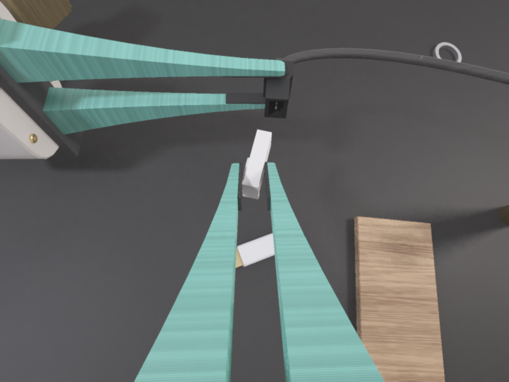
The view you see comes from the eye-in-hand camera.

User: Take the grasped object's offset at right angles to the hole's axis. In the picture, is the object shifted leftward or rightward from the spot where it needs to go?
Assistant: It's shifted leftward.

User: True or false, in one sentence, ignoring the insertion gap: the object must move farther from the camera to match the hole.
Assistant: True, it must move farther from the camera.

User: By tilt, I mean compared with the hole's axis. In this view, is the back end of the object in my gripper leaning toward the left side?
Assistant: Yes

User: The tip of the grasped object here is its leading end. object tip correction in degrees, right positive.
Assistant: -9

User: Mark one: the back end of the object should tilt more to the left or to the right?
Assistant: right
